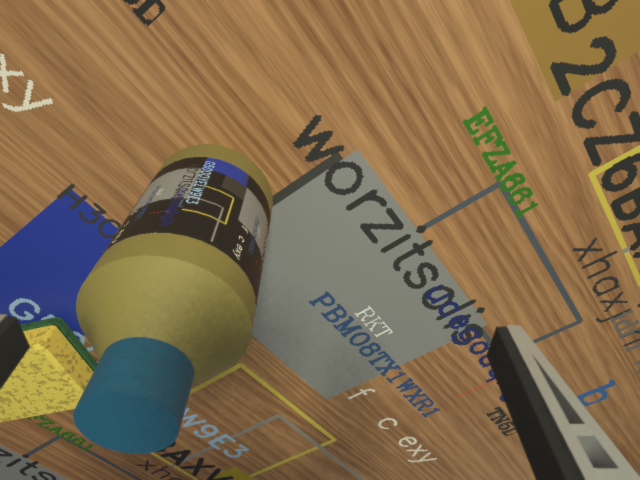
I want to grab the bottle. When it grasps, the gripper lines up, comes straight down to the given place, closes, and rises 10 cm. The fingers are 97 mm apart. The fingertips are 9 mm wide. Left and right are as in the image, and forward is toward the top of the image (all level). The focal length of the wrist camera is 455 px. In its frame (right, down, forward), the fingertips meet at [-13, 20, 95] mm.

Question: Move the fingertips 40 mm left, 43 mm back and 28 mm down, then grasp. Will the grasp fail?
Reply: No.

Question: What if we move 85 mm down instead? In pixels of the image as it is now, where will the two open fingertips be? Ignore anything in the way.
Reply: [150, 160] and [417, 168]

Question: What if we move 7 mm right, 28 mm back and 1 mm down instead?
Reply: [98, 409] and [493, 415]
